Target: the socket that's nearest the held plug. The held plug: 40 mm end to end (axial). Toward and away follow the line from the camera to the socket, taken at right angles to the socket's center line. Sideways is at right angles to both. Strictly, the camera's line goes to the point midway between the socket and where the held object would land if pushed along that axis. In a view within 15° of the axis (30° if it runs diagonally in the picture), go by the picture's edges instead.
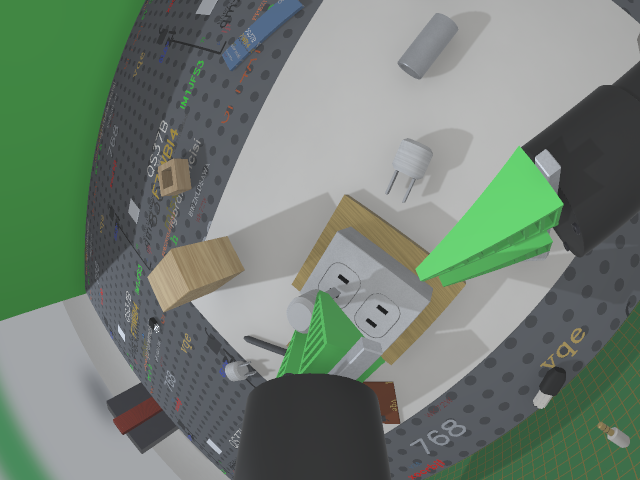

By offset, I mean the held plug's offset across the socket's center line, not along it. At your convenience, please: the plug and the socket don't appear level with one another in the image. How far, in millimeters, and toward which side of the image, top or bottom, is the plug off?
Toward the bottom, 3 mm

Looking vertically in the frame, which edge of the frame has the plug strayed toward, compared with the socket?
The bottom edge

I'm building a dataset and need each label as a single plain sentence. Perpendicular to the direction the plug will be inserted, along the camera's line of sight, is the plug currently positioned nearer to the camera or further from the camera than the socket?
It is positioned further from the camera.

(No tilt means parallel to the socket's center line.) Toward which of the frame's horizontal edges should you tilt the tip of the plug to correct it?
Toward the top edge

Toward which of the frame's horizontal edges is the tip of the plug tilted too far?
Toward the bottom edge
